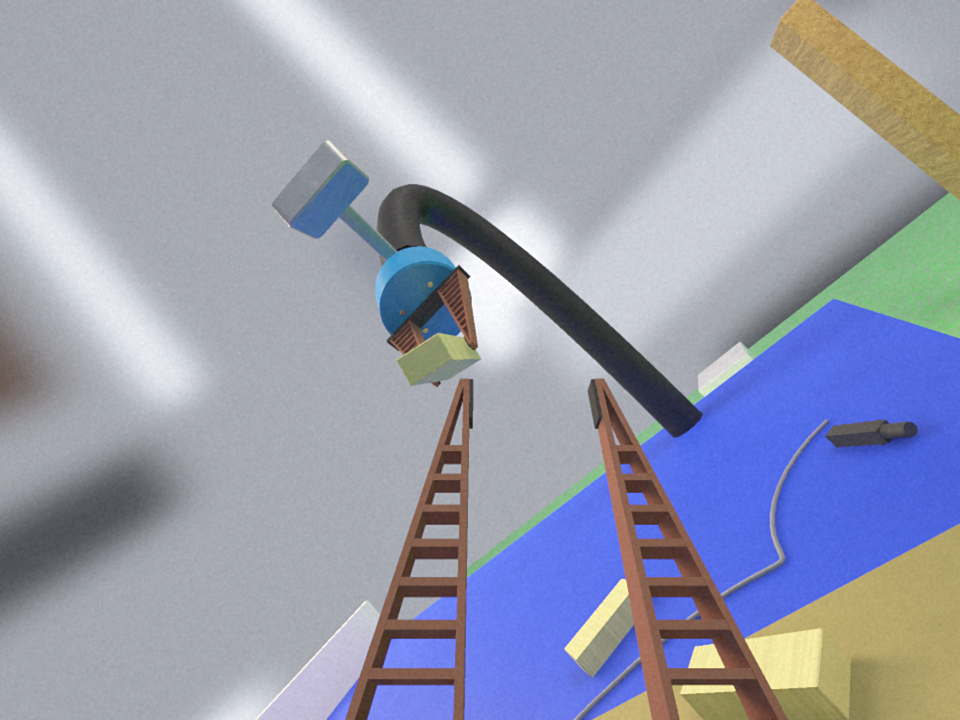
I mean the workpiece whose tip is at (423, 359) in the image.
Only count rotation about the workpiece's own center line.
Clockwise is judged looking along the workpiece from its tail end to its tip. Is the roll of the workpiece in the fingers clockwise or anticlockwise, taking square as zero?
anticlockwise

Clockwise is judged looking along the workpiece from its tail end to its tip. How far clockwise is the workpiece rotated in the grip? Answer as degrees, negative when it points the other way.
-13

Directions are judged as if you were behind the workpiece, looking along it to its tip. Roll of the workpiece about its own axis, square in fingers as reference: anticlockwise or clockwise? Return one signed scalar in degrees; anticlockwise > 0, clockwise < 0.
+13

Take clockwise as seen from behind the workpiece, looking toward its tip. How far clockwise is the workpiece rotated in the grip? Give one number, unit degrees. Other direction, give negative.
-13
